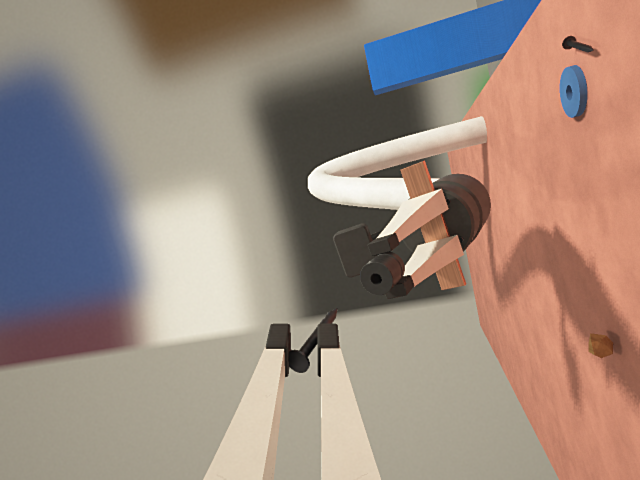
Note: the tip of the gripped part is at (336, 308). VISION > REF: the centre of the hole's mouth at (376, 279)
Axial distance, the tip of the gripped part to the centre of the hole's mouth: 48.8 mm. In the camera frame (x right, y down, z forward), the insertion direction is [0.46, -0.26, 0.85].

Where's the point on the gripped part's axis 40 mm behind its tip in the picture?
(298, 360)
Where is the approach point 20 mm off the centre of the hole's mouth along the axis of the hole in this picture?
(362, 291)
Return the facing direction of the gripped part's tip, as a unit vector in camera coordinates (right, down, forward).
[0.39, -0.36, 0.85]
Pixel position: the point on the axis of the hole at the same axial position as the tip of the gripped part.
(338, 313)
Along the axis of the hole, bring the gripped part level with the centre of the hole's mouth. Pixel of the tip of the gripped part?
(374, 275)
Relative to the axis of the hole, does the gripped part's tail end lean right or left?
right
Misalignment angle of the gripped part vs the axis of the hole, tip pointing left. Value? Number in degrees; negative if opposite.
5
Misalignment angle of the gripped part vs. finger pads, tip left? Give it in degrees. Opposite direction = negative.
-24
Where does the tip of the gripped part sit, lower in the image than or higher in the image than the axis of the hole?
higher
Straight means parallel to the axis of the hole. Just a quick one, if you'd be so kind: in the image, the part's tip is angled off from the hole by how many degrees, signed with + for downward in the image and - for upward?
-6°
